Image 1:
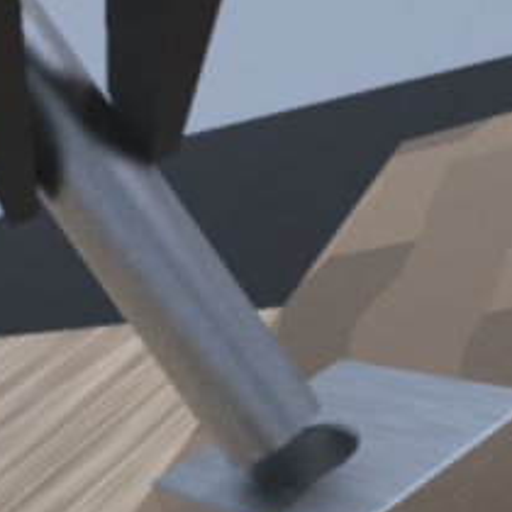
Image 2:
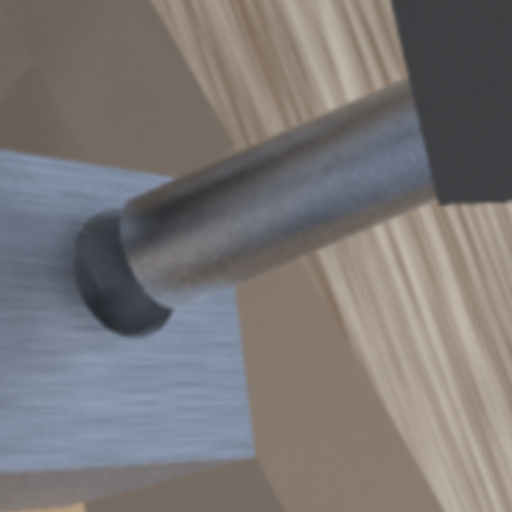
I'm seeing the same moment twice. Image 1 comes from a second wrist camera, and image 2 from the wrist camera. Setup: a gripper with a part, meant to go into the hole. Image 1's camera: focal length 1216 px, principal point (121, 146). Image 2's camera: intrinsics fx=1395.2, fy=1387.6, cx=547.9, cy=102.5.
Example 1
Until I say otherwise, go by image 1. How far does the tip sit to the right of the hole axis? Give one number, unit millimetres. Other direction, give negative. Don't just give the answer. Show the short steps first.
Tip at (274, 433), hole at (301, 454)
Gap along the axis ≈ 4.0 mm
Pushed straight in, it lands at (284, 459)
Its miss has a component of 17.2 px to the left
Scale that way ≈ 7.22 px/mm
Offset = 17.2 / 7.22 = 2.4 mm
Final answer: -2.4

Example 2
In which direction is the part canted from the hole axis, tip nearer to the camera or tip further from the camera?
nearer

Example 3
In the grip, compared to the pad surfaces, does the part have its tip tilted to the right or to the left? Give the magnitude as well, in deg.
right, 11 degrees

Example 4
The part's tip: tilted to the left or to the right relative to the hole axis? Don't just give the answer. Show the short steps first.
Tip at (274, 433)
50 mm back along its center line: (67, 138)
If it were straight, that would be at (142, 99)
The difference has a component of 86.9 px to the left
At about 7.35 px/mm, that's 86.9 / 7.35 = 11.8 mm
Its back end leans asin(11.8 / 50) = 14° that way, so its tip points to the right
Final answer: right

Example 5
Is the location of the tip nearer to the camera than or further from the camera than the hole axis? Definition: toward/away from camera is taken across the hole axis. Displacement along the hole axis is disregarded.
further

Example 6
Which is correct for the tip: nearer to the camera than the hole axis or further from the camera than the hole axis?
further
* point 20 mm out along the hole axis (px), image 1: (250, 324)
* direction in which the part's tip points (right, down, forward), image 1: [0.58, 0.82, -0.02]
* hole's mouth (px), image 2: (127, 272)
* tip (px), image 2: (157, 252)
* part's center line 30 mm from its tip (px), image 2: (362, 164)
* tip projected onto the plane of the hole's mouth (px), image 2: (136, 260)
